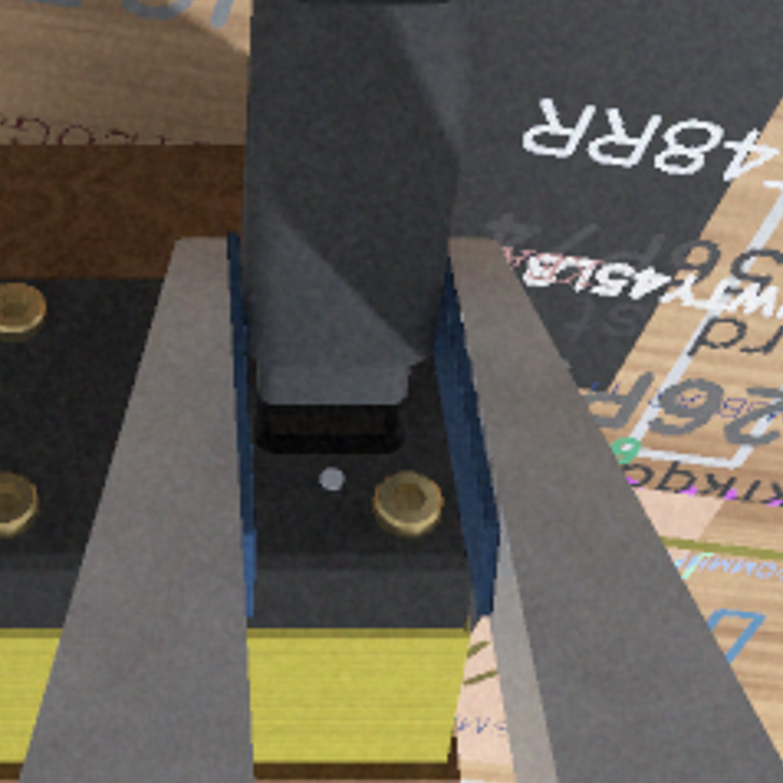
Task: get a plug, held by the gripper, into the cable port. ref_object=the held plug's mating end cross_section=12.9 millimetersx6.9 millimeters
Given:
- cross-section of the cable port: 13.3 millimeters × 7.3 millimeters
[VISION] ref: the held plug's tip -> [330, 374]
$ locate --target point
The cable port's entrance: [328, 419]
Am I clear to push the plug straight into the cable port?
Yes. It's lined up and straight, so slide it straight in.
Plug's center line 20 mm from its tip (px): [344, 225]
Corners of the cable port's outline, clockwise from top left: [252, 385], [400, 386], [406, 453], [254, 453]
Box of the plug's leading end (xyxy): [255, 342, 407, 406]
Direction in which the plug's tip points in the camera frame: [0.00, 0.70, 0.72]
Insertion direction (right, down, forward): [0.00, 0.70, 0.72]
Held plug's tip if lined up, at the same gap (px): [332, 373]
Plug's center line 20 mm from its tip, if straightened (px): [344, 225]
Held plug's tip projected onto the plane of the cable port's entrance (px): [326, 420]
